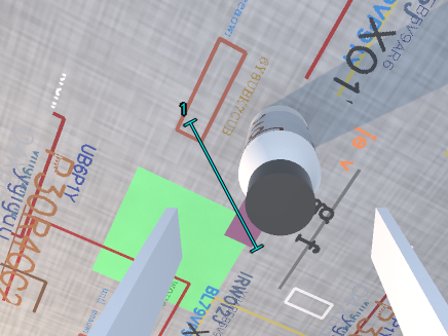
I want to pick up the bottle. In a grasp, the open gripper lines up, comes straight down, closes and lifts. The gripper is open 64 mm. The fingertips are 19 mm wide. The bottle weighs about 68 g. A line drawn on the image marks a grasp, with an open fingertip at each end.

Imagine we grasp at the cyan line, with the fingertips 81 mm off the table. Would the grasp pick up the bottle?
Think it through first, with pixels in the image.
Open fingertips: [190, 122] and [256, 248]
Way in: clear.
The fingers overlap it by 10 mm from their tips.
They only catch its edge, so the first finger pushes it aside.
Answer: No.
